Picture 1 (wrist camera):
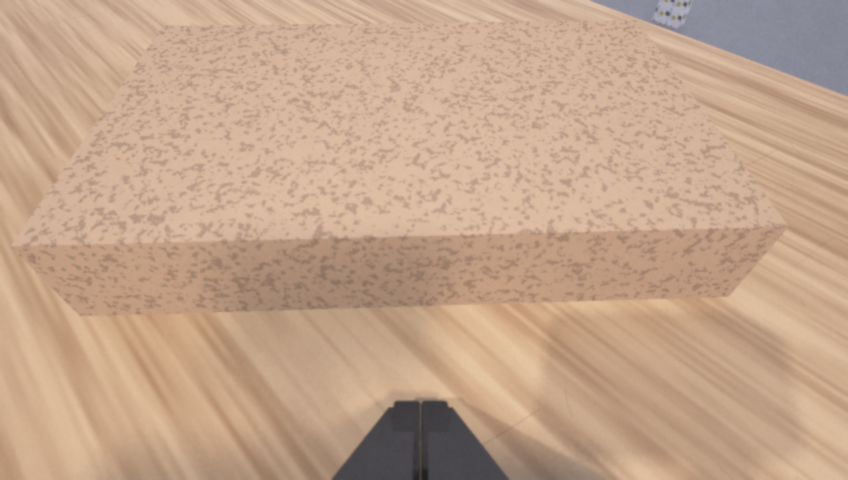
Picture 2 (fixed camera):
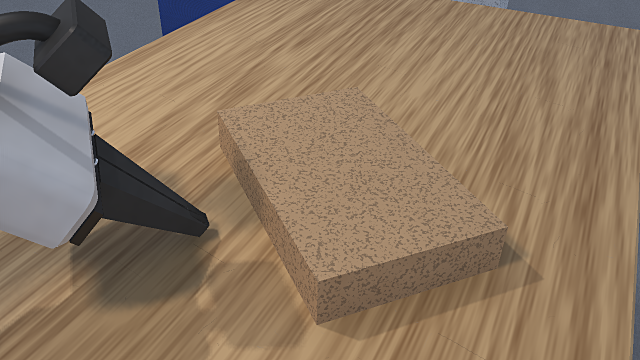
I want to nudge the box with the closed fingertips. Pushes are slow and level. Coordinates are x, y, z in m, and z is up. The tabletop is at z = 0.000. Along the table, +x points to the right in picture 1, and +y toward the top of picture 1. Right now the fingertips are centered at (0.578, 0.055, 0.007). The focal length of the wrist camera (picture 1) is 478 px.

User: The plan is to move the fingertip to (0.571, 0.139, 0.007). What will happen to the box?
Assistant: It slides along with almost no turn.

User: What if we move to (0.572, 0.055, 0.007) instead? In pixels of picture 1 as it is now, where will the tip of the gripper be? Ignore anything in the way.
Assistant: (400, 423)

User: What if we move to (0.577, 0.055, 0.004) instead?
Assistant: (417, 427)

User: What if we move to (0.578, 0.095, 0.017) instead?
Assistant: (421, 277)
